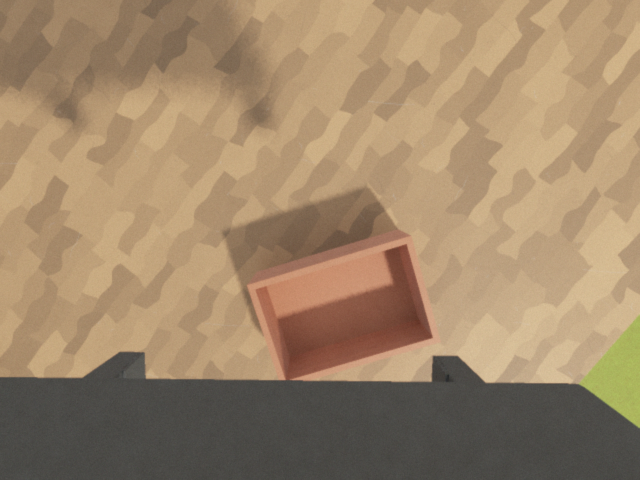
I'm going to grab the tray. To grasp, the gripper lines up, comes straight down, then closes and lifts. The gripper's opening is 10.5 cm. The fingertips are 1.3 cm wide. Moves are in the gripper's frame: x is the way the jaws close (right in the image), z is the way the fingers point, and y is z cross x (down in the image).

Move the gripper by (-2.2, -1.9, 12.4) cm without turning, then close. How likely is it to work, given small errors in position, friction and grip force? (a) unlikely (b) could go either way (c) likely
b
